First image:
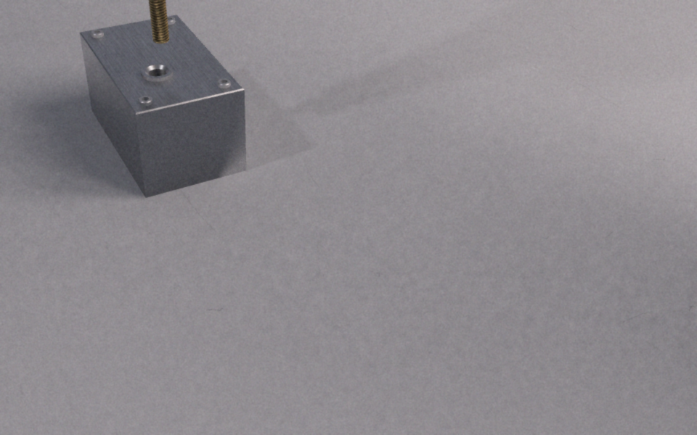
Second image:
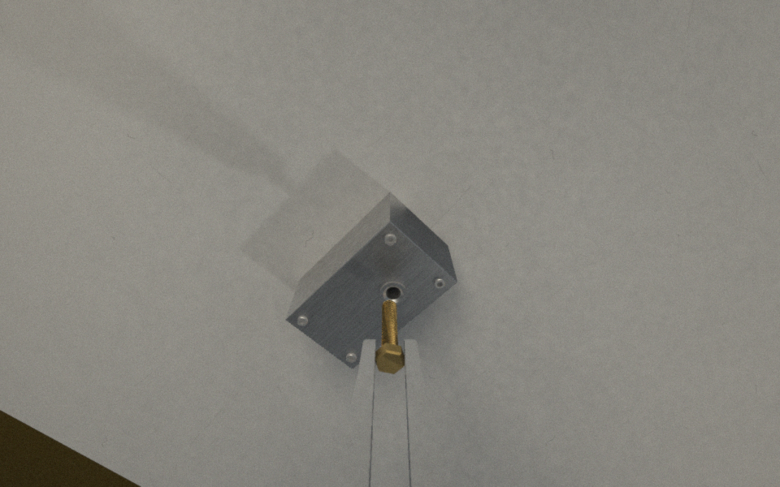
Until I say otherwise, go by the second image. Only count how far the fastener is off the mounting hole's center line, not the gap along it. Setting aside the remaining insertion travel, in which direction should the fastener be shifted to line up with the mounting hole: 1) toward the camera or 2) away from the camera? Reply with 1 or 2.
2
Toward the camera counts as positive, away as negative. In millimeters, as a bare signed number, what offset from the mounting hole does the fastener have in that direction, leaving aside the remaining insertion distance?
1.9
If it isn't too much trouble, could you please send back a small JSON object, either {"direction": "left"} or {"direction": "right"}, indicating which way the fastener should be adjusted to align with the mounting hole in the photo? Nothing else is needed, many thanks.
{"direction": "right"}
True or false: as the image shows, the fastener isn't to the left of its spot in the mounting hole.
False
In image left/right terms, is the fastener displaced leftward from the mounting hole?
Yes
